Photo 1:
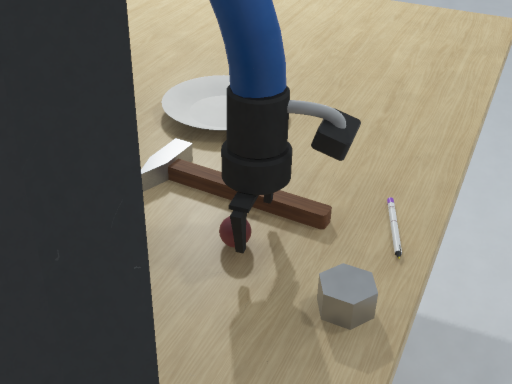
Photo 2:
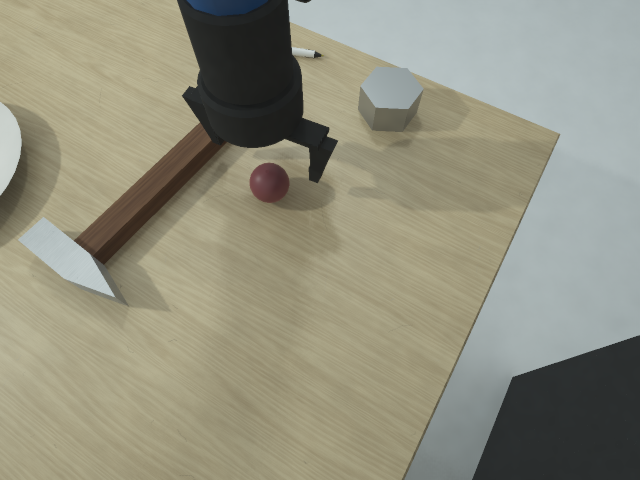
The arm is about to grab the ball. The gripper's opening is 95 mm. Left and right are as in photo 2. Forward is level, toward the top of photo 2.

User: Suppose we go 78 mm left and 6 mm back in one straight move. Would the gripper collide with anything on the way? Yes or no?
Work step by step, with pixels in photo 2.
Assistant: Path of the gripper's tip: (266, 159) to (183, 164)
Height above the table: 23 mm to 23 mm
After 21 mm, a finger hits the ball at (287, 181).
Answer: Yes
